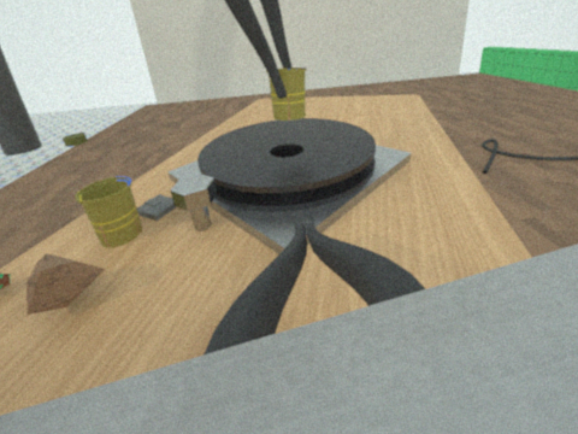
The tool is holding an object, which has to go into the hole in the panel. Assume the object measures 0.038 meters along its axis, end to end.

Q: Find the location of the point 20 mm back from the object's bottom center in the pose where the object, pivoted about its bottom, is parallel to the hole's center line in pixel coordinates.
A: (287, 92)
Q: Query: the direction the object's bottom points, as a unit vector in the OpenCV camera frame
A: [0.06, 0.95, 0.31]
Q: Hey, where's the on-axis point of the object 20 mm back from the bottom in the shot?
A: (288, 92)
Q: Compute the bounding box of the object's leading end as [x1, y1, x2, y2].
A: [273, 113, 305, 120]
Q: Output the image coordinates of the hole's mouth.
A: (286, 150)
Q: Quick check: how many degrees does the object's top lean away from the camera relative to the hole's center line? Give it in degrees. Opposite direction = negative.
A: 4
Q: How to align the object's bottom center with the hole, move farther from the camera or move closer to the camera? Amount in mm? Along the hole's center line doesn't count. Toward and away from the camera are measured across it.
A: Can't tell exactly from this view: somewhere between 1.0 mm closer and 11.0 mm farther. A closer look or another angle would help.
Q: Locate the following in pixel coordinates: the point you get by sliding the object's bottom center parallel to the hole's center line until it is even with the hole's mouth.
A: (292, 150)
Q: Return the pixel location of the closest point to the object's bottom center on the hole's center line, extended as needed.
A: (283, 116)
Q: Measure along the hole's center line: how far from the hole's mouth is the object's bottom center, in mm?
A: 30.6 mm
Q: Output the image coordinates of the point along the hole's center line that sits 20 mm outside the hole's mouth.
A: (284, 128)
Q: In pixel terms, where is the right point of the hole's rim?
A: (304, 148)
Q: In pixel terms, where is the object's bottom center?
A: (289, 116)
